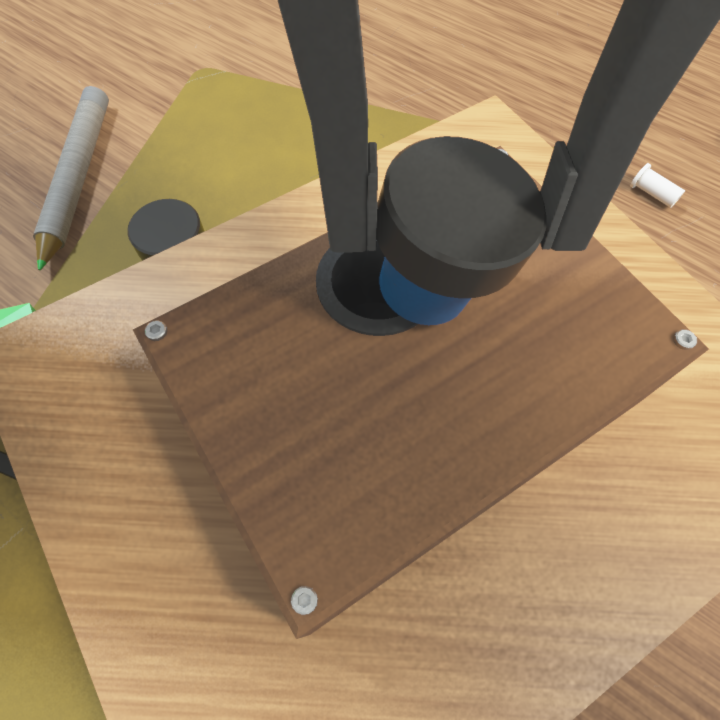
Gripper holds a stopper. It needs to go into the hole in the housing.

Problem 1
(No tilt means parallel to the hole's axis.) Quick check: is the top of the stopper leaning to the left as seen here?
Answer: No.
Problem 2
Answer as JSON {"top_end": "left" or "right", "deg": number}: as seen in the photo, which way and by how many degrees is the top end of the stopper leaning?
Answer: {"top_end": "right", "deg": 9}
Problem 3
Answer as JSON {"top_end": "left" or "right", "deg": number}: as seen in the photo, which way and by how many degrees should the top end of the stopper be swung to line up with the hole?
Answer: {"top_end": "left", "deg": 9}
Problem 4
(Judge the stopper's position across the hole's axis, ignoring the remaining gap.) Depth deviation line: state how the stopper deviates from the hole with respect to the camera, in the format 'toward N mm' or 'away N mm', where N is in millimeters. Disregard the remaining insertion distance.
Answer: toward 3.4 mm
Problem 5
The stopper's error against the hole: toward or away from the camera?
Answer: Toward
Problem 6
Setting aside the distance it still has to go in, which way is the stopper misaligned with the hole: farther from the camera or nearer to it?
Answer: Nearer
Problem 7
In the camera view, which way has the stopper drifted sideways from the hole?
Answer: To the right
